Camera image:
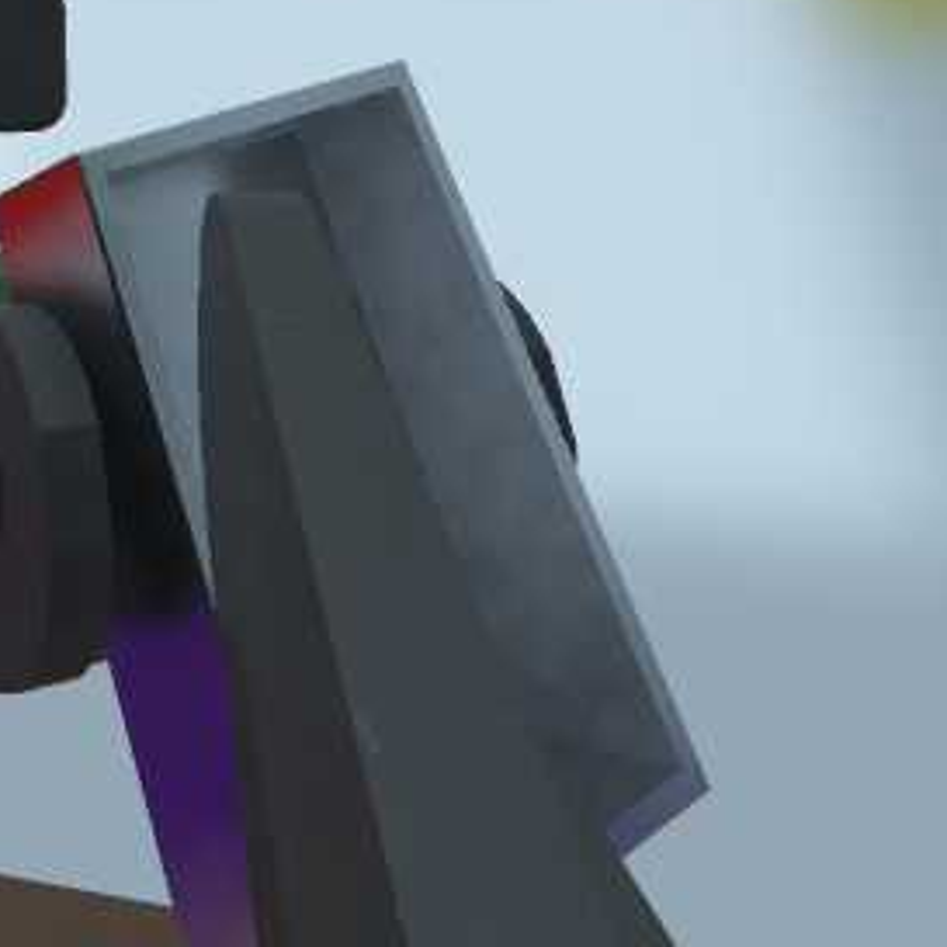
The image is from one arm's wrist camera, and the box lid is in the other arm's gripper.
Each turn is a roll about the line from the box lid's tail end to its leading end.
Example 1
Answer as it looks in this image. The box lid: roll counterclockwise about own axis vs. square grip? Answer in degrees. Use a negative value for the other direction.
10
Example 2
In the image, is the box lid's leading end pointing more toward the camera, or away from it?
toward
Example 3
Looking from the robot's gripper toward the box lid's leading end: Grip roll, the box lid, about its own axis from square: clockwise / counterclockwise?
clockwise
